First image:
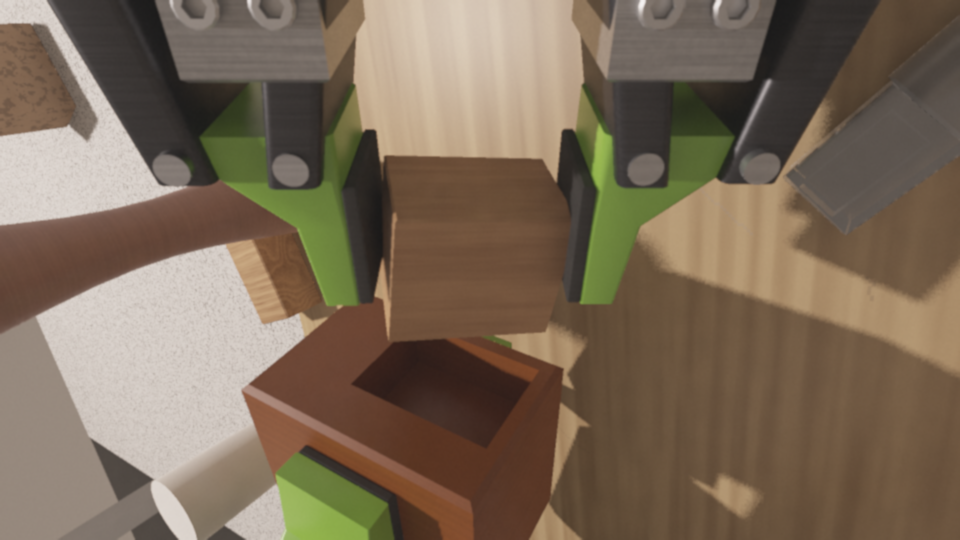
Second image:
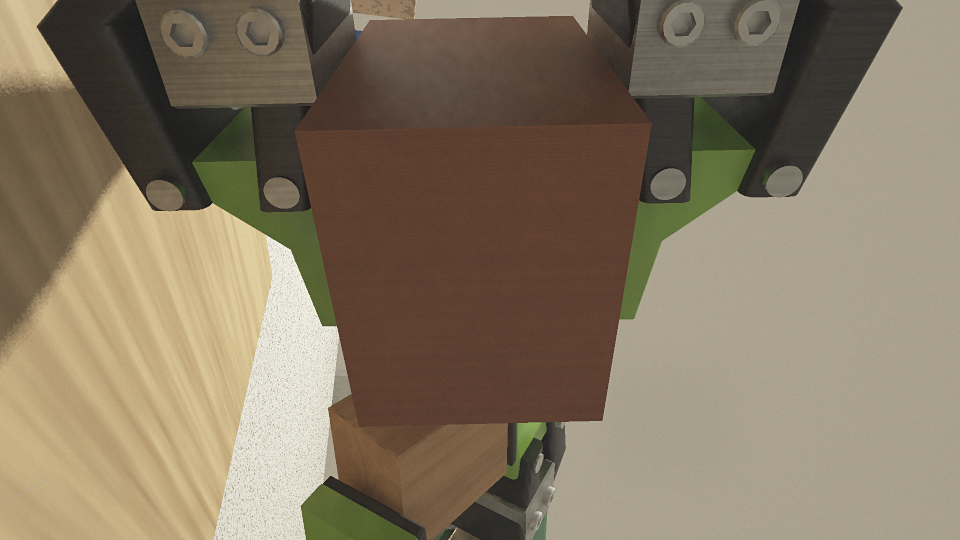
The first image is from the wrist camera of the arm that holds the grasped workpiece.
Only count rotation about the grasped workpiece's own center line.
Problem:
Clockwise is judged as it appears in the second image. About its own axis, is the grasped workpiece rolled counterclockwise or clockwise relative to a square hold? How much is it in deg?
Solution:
clockwise, 11°

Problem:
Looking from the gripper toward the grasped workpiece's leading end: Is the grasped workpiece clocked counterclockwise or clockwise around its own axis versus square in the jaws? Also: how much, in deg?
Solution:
counterclockwise, 11°

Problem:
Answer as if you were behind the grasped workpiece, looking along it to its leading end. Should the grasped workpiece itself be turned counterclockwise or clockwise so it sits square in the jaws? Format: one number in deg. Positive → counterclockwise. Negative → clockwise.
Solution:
-11

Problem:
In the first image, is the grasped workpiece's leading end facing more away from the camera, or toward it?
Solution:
away
